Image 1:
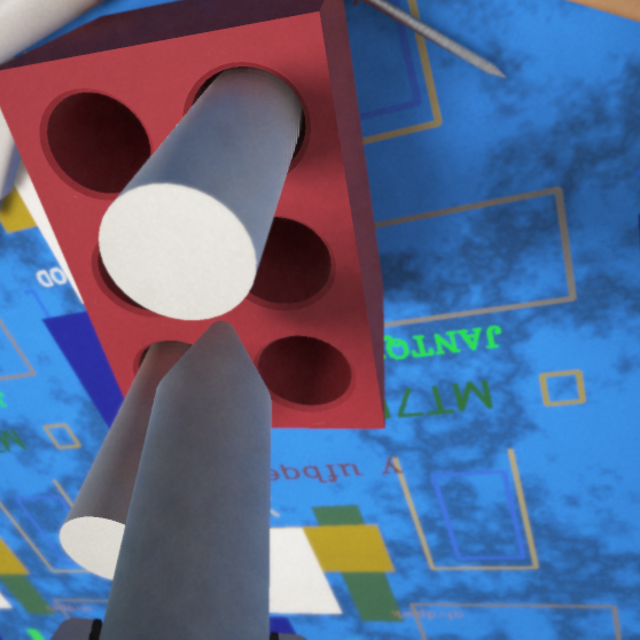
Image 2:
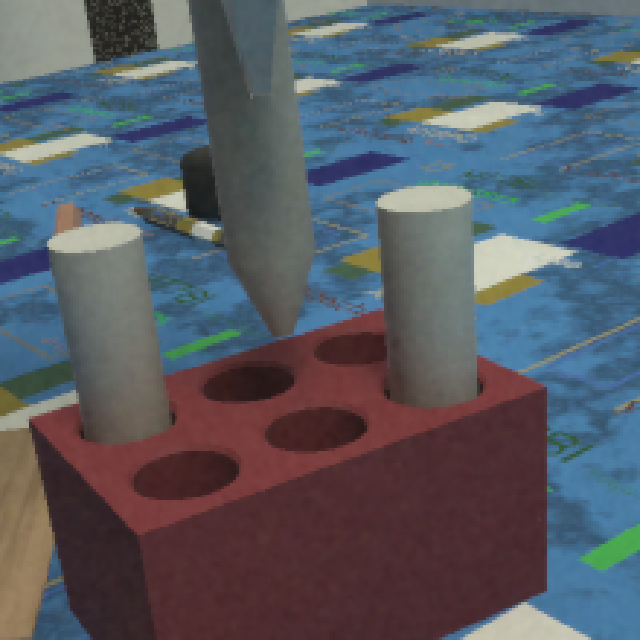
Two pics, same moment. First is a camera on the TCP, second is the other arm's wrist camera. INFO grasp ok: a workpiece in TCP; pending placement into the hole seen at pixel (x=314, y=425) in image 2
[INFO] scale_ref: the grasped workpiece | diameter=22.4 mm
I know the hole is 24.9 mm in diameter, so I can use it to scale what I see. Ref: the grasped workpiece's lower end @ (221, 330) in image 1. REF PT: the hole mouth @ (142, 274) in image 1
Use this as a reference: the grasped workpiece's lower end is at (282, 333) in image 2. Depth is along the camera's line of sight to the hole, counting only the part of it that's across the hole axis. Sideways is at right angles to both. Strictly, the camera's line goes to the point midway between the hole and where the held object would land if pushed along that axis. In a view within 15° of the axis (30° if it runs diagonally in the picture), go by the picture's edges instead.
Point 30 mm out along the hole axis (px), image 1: (91, 359)
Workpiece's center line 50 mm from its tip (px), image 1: (194, 563)
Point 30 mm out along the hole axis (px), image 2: (303, 310)
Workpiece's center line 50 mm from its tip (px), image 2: (254, 133)
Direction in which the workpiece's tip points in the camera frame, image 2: [0.14, 0.94, 0.30]
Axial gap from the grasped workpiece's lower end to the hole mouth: 15.3 mm
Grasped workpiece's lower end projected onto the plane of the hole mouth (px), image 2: (288, 388)
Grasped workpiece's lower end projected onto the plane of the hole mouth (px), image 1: (236, 288)
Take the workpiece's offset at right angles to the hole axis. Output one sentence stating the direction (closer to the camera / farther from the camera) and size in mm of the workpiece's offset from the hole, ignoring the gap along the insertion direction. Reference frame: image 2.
The workpiece is 23.5 mm farther from the camera.
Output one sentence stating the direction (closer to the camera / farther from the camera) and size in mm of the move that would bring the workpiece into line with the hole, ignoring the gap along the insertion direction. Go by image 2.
Move it 23.5 mm closer to the camera.
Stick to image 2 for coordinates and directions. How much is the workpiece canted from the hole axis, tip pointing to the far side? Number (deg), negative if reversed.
-9
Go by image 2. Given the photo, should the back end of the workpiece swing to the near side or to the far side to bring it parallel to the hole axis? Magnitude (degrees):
Near side, 9°
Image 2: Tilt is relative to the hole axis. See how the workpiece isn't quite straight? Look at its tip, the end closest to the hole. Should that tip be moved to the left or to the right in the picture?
Left
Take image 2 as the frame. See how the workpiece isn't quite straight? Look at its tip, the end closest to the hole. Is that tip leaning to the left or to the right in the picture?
Right
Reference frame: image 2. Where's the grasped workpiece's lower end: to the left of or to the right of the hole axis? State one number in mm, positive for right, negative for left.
-5.5
